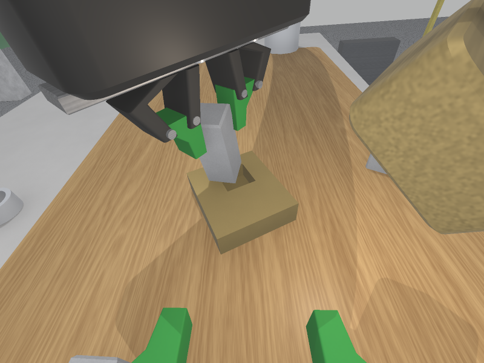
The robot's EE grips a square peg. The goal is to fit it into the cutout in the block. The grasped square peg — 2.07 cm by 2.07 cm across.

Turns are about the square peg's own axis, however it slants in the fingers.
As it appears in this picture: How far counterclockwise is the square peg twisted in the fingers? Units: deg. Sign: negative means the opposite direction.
27

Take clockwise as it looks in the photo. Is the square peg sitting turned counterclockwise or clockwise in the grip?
counterclockwise

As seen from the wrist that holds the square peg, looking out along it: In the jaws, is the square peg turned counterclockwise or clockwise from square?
counterclockwise

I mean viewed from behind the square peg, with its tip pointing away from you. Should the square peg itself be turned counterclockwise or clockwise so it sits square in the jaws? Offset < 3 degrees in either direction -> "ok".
clockwise
